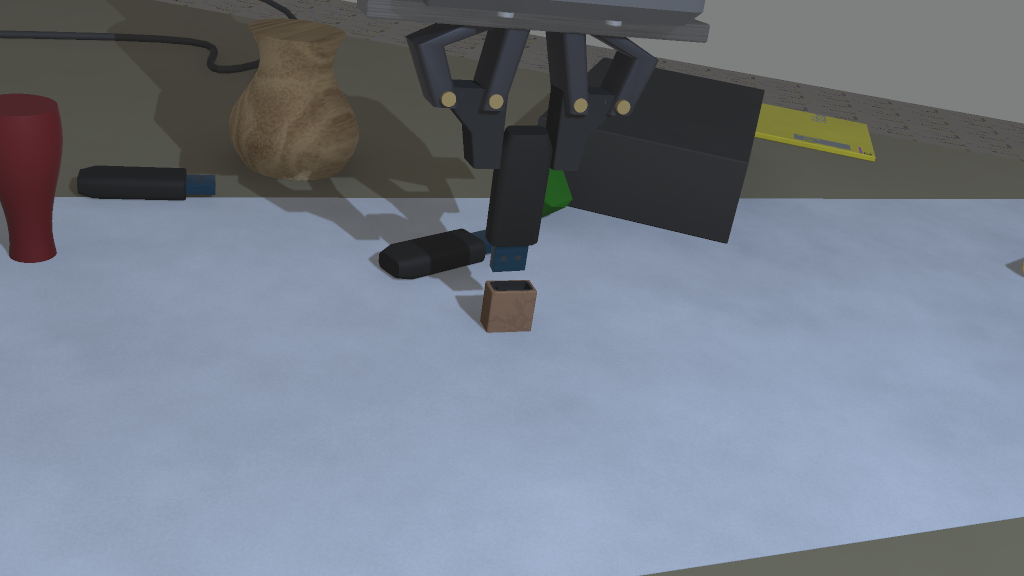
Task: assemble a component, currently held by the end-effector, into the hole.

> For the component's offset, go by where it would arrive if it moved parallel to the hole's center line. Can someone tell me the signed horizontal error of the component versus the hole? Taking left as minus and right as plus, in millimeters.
-2.4 mm
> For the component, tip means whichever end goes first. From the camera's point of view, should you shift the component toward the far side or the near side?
The near side
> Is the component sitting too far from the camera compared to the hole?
Yes
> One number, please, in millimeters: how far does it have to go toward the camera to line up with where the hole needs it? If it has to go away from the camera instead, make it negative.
+4.7 mm
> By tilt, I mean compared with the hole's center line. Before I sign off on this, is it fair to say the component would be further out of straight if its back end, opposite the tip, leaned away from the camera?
No
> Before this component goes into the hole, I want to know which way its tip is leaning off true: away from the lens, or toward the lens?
Away from the lens
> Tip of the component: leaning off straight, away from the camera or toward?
Away
